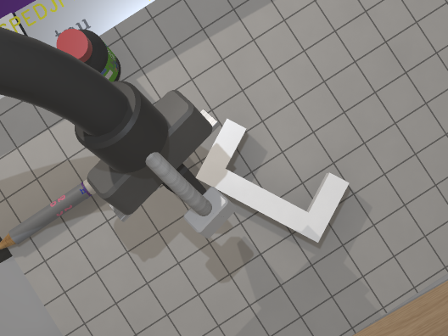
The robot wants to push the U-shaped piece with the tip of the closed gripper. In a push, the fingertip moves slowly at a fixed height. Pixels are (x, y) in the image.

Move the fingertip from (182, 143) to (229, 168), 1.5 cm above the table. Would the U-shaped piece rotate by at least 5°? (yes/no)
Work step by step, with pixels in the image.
In the image, it goes mostly right.
The center of mass is at (267, 188).
The push's line passes through the center of mass.
Pushing right, through the center of mass, slides it with almost no turn.
Answer: no
